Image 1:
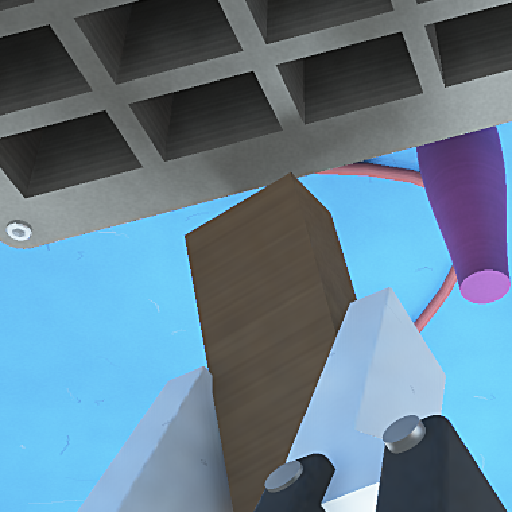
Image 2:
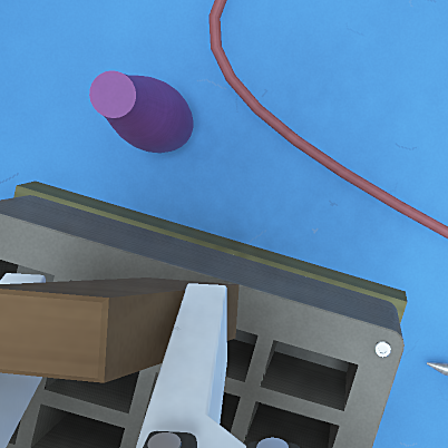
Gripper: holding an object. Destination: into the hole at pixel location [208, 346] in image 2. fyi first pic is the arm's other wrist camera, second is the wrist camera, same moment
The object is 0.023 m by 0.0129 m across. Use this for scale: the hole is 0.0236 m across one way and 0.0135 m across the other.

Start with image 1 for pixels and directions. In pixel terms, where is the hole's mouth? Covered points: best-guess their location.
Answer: x=207, y=117
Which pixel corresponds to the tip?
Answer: x=258, y=221
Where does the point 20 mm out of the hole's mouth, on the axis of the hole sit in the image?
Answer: x=201, y=185
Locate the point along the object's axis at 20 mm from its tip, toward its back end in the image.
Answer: x=277, y=299
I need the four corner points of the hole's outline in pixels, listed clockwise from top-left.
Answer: x=127, y=104, x=253, y=70, x=283, y=130, x=164, y=161
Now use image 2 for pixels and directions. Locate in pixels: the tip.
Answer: x=192, y=307
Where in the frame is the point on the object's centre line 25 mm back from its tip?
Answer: x=155, y=313
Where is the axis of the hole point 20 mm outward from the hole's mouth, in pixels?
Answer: x=194, y=366
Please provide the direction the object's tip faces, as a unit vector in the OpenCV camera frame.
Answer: [0.13, -0.05, 0.99]
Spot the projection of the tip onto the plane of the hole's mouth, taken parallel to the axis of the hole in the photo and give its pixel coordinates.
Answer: x=204, y=295
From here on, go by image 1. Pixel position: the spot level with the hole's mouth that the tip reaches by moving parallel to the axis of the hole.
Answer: x=260, y=165
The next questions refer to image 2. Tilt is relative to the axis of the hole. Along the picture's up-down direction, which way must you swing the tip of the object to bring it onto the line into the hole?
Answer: Upward
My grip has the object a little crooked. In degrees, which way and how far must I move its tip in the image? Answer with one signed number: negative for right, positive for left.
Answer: 7°
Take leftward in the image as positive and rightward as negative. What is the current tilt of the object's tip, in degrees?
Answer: -7°
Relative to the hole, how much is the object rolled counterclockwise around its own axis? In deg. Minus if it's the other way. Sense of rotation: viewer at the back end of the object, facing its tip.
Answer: 13
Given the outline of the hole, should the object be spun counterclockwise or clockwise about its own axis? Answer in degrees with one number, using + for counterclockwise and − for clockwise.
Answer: -13
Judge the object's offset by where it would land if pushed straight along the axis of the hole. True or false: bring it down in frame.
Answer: True
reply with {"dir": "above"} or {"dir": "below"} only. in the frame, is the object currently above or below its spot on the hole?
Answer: {"dir": "above"}
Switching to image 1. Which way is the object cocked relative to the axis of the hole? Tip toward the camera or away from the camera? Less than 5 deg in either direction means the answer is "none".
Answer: none
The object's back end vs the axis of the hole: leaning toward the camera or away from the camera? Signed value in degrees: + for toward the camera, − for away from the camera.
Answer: -1
